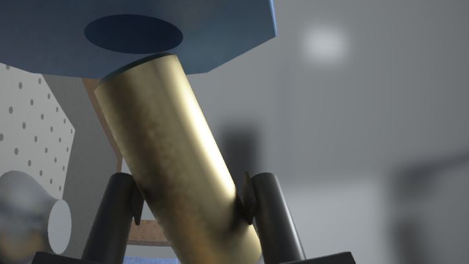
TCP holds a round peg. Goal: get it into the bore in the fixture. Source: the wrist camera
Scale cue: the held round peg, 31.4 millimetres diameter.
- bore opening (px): (133, 37)
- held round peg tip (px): (133, 69)
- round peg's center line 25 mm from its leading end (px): (162, 134)
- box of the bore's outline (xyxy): [84, 14, 182, 53]
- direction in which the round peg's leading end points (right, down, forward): [-0.41, -0.91, 0.00]
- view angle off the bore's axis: 67.3 deg
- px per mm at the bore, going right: 2.9
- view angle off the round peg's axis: 81.0 deg
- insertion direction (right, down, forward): [0.00, -0.98, 0.21]
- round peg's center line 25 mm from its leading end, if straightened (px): (130, 141)
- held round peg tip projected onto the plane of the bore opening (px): (135, 43)

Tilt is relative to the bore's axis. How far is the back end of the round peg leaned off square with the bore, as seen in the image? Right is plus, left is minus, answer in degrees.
26.2°

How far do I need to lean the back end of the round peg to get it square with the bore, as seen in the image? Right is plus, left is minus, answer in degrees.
-26.2°

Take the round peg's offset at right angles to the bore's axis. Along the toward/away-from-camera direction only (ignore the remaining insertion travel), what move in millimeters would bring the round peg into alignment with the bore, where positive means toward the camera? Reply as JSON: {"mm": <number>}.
{"mm": 5.3}

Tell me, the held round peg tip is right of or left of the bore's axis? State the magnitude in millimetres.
0.7 mm right

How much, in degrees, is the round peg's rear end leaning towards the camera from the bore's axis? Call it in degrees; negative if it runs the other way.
-5.9

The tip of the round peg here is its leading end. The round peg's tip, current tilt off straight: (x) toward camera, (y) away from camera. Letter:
x
